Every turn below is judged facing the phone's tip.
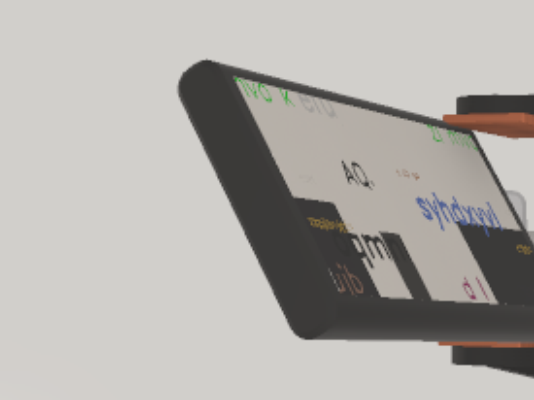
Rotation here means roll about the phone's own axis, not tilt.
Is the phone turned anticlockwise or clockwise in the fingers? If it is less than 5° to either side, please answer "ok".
anticlockwise
